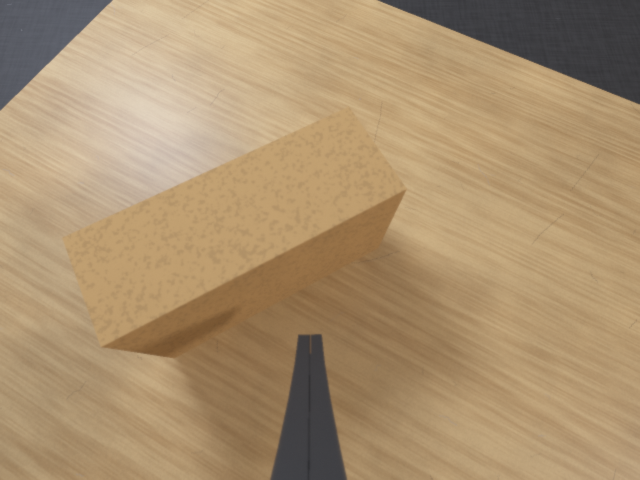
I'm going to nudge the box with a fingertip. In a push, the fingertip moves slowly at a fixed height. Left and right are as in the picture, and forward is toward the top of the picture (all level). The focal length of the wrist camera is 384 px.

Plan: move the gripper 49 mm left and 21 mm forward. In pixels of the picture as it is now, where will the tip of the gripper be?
(152, 276)

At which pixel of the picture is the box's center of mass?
(253, 243)

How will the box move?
It slides, and turns clockwise by about 20° (seen from above).

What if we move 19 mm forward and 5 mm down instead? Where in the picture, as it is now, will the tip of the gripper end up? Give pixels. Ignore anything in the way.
(310, 286)

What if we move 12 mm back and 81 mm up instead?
(299, 411)

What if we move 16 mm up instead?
(309, 339)

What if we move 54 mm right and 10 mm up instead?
(506, 341)
